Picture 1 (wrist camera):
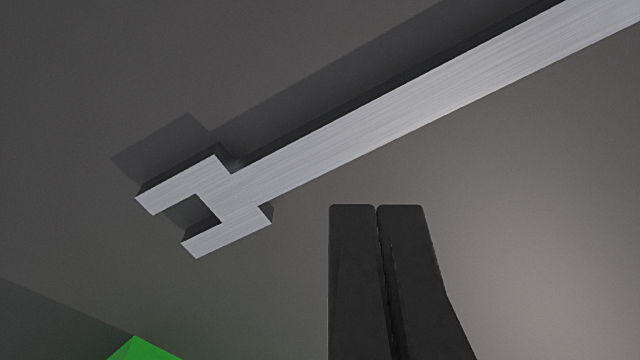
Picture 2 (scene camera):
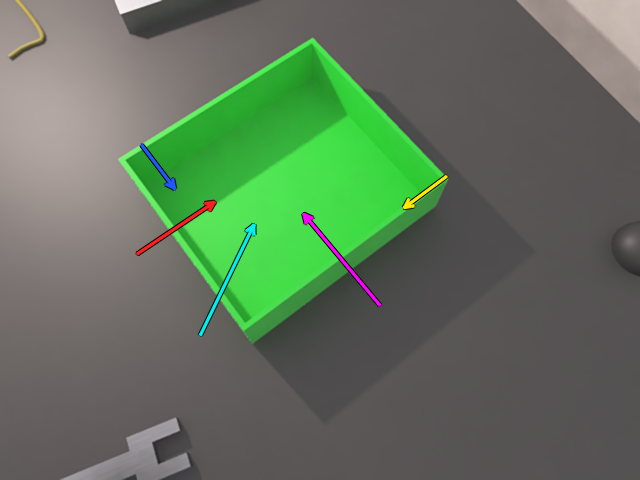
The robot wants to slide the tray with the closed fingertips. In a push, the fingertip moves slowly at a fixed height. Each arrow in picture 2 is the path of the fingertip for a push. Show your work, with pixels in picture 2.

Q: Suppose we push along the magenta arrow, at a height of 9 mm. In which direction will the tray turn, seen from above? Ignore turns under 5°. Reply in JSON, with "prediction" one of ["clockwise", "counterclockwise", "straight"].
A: Center of mass: (284, 188)
Path: (379, 304) to (304, 214)
The line of the push goes through the center of mass.
That leaves almost no lever to turn it.
Answer: {"prediction": "straight"}
